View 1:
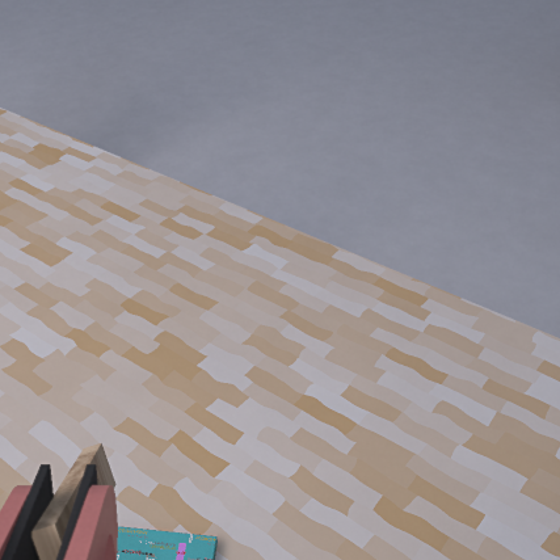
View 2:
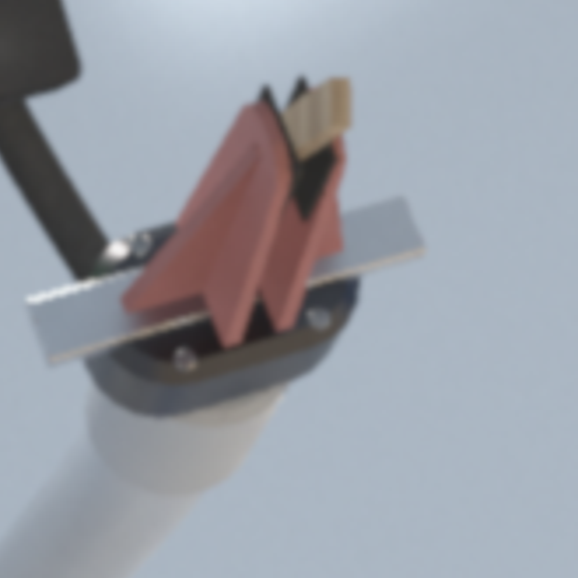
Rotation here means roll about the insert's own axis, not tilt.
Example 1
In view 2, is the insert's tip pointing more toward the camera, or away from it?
Toward
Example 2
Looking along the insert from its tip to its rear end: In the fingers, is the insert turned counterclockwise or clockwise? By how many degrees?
18 degrees clockwise
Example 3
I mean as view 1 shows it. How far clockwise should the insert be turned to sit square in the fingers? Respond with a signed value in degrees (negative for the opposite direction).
18
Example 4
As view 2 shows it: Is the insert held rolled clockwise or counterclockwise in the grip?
Clockwise
